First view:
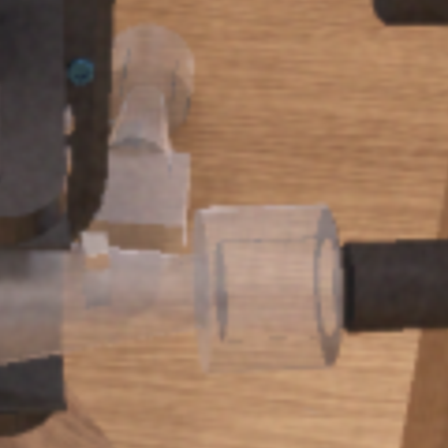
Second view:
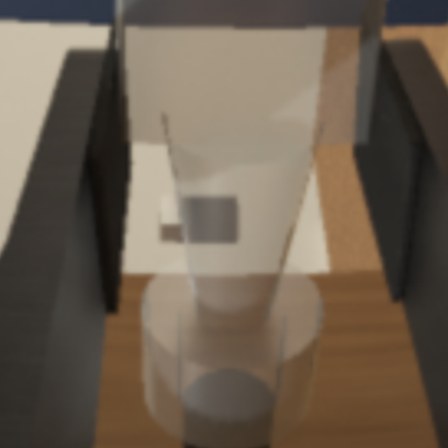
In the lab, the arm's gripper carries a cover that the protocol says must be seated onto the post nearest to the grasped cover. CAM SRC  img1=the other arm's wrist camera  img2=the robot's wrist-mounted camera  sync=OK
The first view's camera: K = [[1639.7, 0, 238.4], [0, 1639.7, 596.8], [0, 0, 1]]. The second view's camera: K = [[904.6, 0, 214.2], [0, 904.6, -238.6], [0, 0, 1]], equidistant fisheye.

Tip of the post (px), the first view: (340, 288)
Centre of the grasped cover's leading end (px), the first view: (328, 287)
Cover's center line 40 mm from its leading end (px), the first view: (47, 298)
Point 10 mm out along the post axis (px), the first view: (271, 290)
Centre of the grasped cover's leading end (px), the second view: (227, 390)
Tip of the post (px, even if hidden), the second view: (229, 397)
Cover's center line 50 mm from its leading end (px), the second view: (244, 107)
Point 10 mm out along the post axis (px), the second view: (231, 354)
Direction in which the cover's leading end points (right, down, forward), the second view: [-0.03, 0.98, 0.19]
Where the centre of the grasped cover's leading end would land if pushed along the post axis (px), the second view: (227, 397)
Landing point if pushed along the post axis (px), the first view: (340, 286)
